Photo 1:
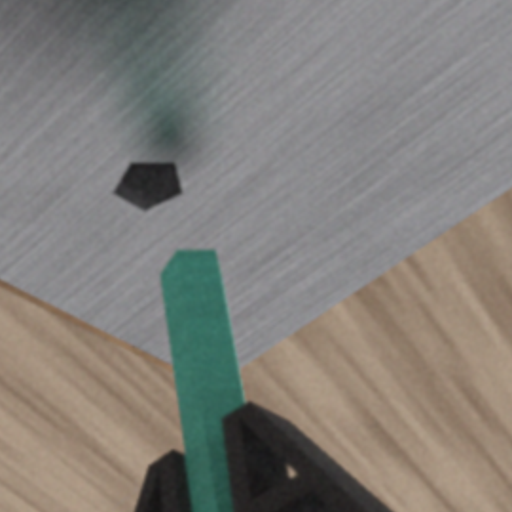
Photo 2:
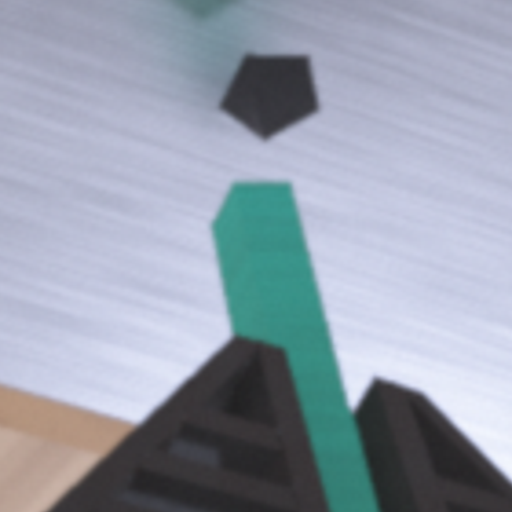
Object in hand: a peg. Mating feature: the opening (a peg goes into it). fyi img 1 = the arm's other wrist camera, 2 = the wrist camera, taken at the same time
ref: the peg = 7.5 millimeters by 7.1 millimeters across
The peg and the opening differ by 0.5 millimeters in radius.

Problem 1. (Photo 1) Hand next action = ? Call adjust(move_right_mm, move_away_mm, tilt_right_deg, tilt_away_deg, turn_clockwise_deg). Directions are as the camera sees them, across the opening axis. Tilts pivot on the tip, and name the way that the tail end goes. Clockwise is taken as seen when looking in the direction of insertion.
adjust(-3.6, -4.3, 0, 0, 0)
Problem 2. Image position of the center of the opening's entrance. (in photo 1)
(149, 185)
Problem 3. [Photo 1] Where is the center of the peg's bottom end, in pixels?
(192, 267)
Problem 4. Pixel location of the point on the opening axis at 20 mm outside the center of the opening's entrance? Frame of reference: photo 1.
(166, 311)
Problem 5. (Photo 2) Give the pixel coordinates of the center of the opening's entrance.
(271, 94)
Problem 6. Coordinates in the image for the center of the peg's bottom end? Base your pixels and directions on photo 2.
(257, 214)
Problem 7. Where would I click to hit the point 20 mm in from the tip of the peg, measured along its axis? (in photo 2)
(291, 360)
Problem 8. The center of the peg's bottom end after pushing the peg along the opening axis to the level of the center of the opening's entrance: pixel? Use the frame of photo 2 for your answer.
(242, 148)
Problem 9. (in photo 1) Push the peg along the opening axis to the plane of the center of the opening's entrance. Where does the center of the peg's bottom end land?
(181, 204)
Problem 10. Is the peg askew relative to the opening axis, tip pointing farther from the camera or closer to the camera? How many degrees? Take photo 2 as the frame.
0 degrees
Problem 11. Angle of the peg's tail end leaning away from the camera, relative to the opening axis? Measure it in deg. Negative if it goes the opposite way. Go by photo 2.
0
